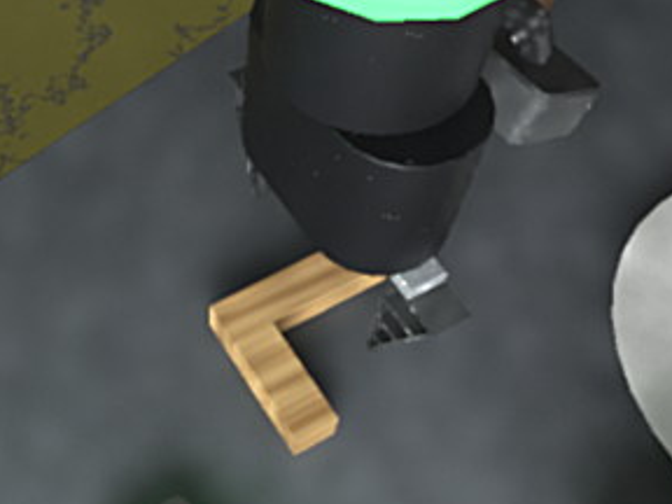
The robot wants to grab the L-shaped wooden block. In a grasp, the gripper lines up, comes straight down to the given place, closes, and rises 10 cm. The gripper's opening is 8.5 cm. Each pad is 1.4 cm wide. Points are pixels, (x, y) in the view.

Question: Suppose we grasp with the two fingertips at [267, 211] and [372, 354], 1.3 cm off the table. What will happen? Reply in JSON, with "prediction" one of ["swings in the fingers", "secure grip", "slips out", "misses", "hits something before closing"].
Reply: {"prediction": "secure grip"}
